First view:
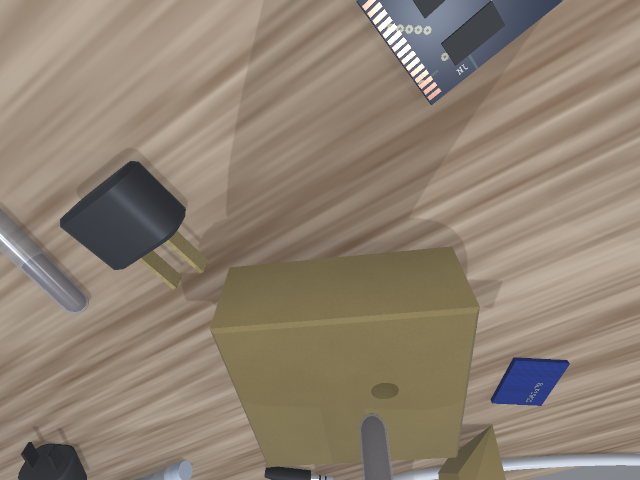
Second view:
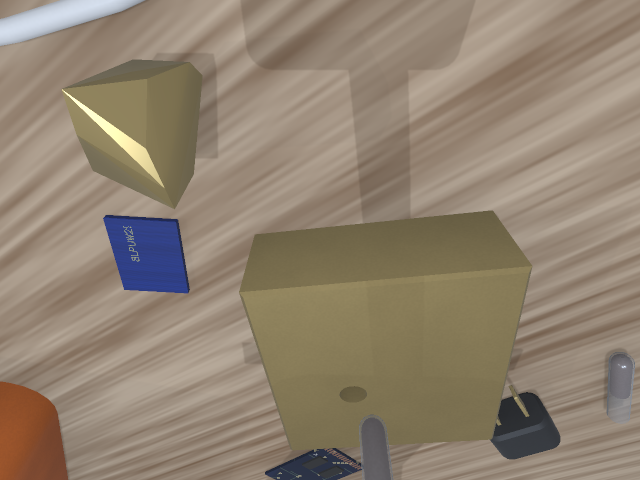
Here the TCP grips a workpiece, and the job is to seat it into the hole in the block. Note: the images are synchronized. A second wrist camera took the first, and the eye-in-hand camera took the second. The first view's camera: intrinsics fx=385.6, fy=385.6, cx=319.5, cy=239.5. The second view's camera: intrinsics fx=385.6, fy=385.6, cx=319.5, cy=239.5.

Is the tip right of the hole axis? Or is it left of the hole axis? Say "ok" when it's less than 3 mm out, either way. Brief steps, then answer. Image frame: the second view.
Tip at (371, 416), hole at (353, 394)
Gap along the axis ≈ 8.5 mm
Pushed straight in, it lands at (369, 393)
Its miss has a component of 15.7 px right
Scale that way ≈ 2.91 px/mm
Offset = 15.7 / 2.91 = 5.4 mm
Final answer: right
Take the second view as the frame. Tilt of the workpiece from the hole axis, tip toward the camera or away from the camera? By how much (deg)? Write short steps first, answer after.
Tip at (371, 416)
10 mm back along its center line: (374, 447)
If it were straight, that would be at (374, 447)
The difference has a component of 0.0 px toward the camera
At about 1.71 px/mm, that's 0.0 / 1.71 = 0.0 mm
Its tail end leans asin(0.0 / 10) = 0° that way
Final answer: 0 degrees
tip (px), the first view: (371, 415)
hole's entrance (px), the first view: (384, 391)
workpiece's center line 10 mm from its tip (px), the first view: (374, 446)
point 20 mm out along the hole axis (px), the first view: (393, 450)
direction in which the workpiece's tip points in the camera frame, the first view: [0.01, -0.57, 0.82]
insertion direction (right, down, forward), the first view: [0.01, -0.57, 0.82]
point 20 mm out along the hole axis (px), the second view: (357, 453)
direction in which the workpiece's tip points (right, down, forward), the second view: [0.01, -0.56, 0.83]
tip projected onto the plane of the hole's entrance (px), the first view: (369, 392)
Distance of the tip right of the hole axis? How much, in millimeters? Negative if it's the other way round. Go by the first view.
-5.4
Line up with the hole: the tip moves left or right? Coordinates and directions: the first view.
right
